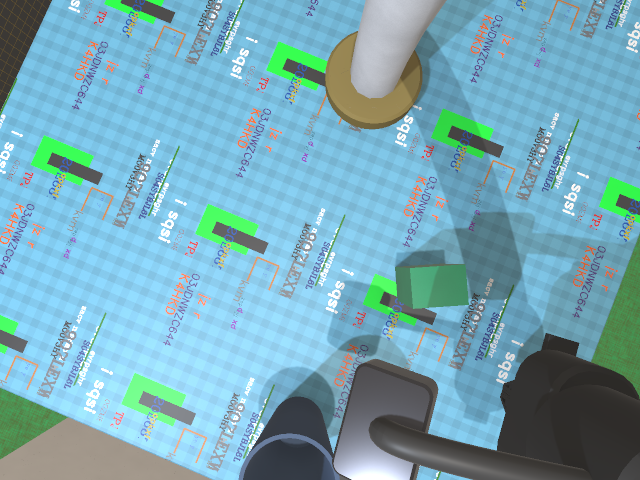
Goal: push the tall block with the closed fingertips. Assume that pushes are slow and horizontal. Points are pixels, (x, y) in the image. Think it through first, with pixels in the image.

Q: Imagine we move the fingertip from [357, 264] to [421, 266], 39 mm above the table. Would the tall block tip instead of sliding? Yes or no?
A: Center of mass: [428, 284]
The push is 39 mm up, and the edge of the base is 22 mm past the center of mass.
Tipping takes table friction over about 0.6, and most tables have less.
Answer: No
